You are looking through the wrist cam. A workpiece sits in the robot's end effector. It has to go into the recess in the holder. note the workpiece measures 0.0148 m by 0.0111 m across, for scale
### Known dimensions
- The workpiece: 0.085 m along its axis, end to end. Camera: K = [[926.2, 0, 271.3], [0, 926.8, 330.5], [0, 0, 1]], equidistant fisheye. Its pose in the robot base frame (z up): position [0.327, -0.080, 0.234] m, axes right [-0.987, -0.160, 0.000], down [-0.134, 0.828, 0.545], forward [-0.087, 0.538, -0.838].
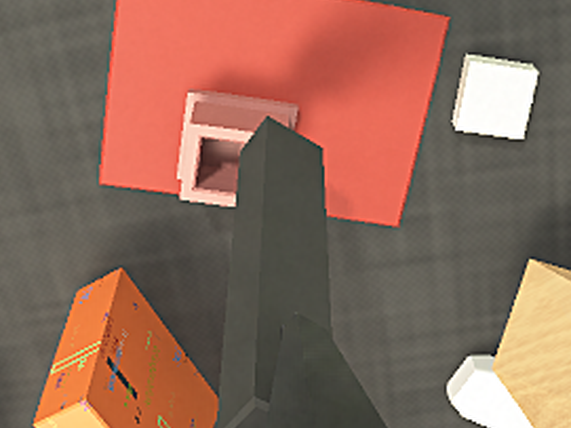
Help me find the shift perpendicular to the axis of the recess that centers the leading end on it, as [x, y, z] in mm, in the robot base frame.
[9.6, 10.2, 0.0]

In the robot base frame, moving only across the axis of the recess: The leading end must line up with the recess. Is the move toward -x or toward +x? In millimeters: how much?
9.6 mm +x

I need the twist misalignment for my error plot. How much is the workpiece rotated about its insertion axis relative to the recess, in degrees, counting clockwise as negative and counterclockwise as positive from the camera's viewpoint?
-24°

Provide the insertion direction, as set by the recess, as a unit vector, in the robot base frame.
[0.00, 0.00, -1.00]

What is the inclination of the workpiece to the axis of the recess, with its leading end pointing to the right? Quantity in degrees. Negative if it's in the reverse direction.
1

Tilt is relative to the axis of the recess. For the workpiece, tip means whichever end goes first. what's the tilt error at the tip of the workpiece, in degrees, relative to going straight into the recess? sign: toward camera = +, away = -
+9°

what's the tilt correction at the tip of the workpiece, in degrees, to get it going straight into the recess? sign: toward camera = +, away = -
-9°

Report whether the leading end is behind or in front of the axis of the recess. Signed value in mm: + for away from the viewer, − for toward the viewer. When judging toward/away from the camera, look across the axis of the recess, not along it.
-9.0

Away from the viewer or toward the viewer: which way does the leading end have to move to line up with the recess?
Away
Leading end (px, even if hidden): (281, 147)
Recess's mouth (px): (233, 168)
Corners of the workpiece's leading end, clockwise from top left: (268, 118), (317, 146), (294, 175), (245, 148)
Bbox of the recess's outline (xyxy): [194, 138, 273, 199]
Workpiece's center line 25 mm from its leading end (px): (280, 211)
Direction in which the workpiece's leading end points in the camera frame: [0.02, -0.67, 0.74]
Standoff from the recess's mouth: 7.8 mm
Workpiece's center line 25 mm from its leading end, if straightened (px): (282, 193)
